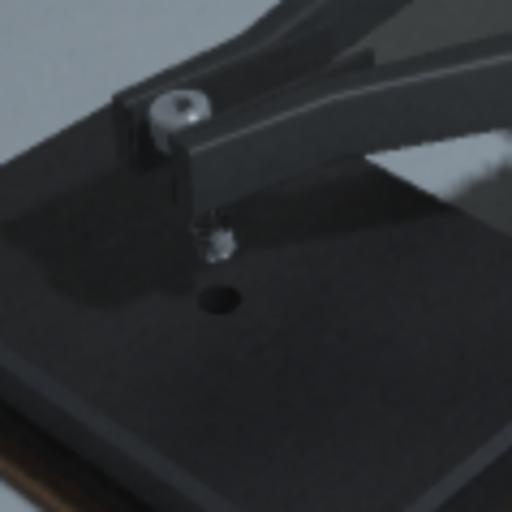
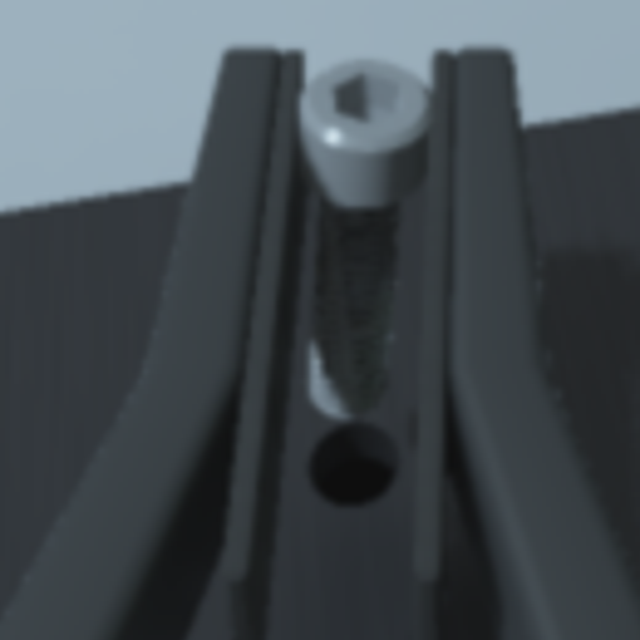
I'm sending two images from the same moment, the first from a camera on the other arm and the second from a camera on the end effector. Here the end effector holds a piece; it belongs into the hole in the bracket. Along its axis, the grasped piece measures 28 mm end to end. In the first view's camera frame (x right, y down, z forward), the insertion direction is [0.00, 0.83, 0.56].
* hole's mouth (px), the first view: [219, 299]
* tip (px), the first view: [216, 250]
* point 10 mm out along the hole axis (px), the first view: [218, 251]
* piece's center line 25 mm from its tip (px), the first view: [181, 122]
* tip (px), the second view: [347, 388]
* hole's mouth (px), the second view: [354, 464]
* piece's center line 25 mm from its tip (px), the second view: [365, 133]
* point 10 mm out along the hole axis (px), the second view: [342, 388]
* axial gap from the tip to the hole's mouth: 10.0 mm
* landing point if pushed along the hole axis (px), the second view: [358, 463]
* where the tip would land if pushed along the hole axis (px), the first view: [217, 299]
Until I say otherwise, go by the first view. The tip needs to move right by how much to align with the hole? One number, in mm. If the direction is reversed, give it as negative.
0.3
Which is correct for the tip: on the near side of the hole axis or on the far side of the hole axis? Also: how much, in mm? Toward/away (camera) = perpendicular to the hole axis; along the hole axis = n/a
far side, 0.2 mm
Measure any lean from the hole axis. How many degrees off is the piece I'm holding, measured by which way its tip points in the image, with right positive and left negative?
11°
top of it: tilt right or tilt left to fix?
right
